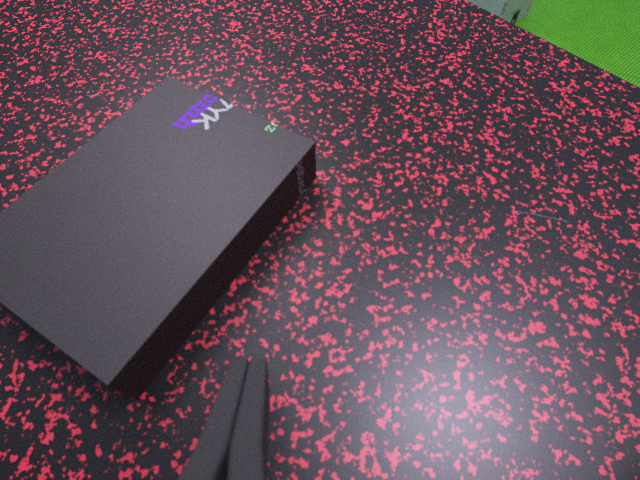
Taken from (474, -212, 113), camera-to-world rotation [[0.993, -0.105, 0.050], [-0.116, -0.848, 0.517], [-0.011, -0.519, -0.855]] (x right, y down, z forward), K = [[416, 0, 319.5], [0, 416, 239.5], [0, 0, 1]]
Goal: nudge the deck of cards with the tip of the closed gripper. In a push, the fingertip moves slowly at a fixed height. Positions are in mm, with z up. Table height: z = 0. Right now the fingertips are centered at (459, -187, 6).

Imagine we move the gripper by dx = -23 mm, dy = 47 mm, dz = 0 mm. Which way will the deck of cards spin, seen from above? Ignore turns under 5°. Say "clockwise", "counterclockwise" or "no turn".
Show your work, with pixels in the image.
The push goes from (251, 380) to (169, 232).
In the image, it goes mostly up.
The center of mass is at (155, 212). Projected to the push's height, it's at (158, 217).
The push's line passes through the center of mass.
Pushing up, through the center of mass, slides it with almost no turn.
Answer: no turn

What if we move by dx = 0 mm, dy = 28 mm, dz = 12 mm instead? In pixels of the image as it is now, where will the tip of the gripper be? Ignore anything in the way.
(240, 258)

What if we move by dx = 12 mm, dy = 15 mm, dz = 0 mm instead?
(292, 317)

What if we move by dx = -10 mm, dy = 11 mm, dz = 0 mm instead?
(210, 342)
